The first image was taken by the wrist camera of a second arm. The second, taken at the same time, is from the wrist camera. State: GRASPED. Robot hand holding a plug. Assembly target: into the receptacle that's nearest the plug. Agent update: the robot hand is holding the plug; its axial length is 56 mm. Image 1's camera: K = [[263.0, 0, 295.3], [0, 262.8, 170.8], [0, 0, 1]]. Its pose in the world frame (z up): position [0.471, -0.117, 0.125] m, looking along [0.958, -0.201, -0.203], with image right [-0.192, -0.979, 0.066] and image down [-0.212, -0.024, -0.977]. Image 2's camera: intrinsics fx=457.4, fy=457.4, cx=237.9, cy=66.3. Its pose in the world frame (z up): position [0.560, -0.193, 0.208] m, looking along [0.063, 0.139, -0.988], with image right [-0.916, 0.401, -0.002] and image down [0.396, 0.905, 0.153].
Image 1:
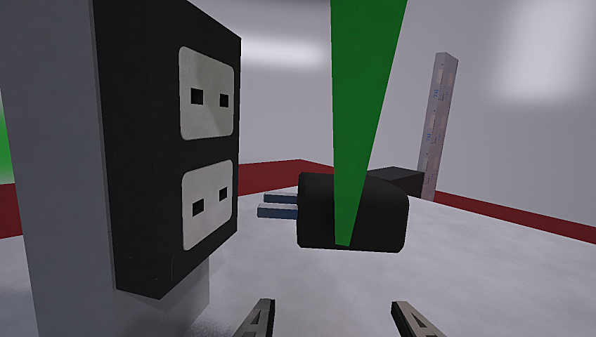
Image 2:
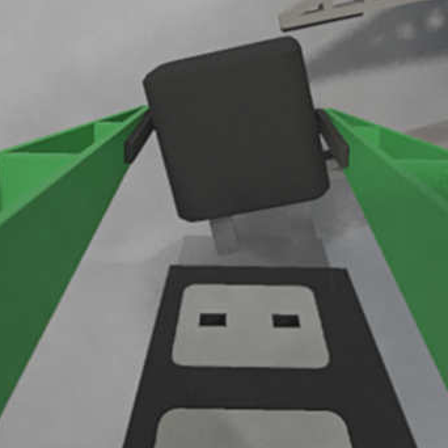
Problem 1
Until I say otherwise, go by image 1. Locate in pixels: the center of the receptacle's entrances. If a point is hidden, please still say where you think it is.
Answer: [211, 200]

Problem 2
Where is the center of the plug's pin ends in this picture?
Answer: [261, 202]

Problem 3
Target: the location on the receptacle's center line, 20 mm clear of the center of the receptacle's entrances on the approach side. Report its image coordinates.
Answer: [250, 205]

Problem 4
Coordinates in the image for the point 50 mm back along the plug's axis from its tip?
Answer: [374, 209]

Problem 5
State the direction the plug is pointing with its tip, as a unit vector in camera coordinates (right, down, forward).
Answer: [-1.00, -0.06, -0.02]

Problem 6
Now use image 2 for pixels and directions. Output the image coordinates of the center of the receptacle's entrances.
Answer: [249, 320]

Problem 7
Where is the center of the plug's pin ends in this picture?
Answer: [267, 245]

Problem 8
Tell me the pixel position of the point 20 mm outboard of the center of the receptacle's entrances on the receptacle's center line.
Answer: [250, 258]

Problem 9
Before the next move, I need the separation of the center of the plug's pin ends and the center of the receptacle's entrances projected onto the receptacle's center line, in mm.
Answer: 27 mm

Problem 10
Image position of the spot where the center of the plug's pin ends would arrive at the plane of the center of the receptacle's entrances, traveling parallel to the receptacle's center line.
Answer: [264, 329]

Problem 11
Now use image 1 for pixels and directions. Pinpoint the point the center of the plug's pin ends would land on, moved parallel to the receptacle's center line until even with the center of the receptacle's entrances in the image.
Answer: [206, 194]

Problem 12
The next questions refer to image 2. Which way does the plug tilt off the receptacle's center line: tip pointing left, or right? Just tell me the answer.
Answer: right

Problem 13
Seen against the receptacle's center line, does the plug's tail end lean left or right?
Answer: left

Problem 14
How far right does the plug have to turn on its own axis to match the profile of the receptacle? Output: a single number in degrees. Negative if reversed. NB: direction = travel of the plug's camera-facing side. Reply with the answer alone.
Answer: 3

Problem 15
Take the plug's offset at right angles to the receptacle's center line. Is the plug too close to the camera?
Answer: Yes.

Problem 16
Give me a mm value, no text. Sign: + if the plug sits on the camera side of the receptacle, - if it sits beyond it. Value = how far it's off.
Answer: 4

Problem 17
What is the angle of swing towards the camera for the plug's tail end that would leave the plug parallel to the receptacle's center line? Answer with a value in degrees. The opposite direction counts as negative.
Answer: -1

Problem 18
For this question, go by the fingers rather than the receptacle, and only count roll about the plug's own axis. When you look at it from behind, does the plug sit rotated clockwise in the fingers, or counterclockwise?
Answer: clockwise

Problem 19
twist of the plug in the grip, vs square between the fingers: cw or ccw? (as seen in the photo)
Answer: cw

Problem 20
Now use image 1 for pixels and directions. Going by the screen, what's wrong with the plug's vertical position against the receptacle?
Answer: It's high

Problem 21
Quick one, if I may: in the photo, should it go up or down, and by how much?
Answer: Down, 2 mm
